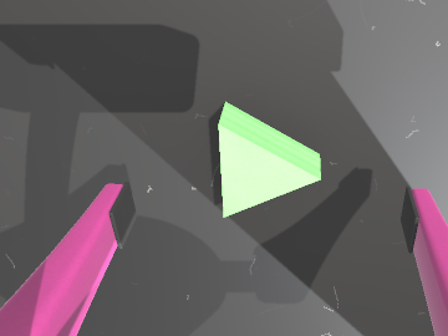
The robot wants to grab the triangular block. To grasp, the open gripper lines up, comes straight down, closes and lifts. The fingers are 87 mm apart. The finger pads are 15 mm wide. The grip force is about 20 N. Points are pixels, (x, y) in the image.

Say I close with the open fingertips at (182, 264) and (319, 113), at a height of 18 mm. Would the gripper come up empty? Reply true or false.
true
